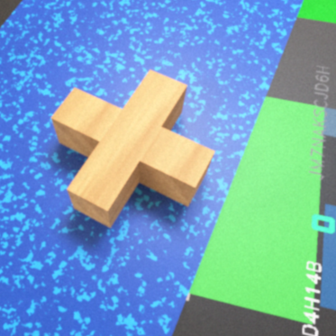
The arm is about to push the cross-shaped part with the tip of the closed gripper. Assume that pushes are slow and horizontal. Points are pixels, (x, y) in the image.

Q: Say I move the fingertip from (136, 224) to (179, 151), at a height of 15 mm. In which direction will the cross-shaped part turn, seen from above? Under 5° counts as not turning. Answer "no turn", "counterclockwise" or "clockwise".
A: counterclockwise
